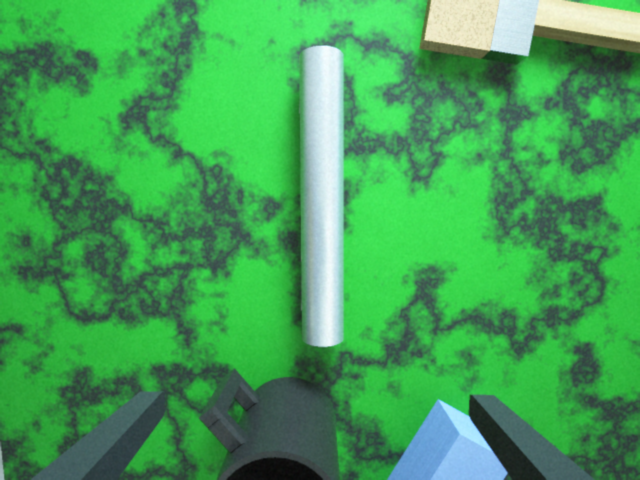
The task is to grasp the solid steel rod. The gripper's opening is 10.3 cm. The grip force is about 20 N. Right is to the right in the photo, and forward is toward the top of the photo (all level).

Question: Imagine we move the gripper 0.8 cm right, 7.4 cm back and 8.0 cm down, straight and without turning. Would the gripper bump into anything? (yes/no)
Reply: yes
